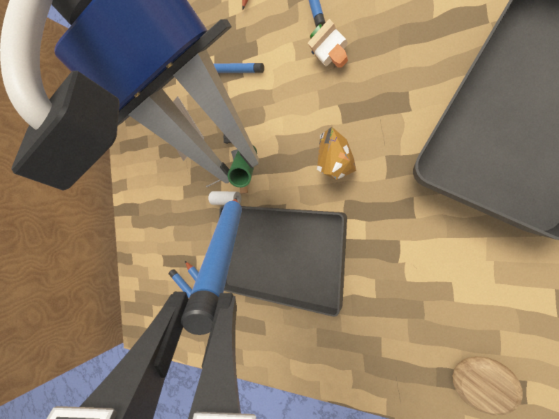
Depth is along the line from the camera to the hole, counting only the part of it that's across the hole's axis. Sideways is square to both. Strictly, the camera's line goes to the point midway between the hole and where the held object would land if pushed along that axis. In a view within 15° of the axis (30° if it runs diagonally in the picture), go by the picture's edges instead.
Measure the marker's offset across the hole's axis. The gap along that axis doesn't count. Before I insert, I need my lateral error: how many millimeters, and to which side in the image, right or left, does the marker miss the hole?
3.0 mm, right
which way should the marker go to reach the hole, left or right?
left
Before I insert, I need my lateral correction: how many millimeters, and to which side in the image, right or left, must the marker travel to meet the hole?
3.0 mm, left
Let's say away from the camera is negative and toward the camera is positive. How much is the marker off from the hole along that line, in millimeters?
-9.6 mm
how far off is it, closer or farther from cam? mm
farther, 9.6 mm
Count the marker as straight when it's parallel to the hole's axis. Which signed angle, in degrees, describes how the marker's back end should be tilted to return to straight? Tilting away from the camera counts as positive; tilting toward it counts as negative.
+9°
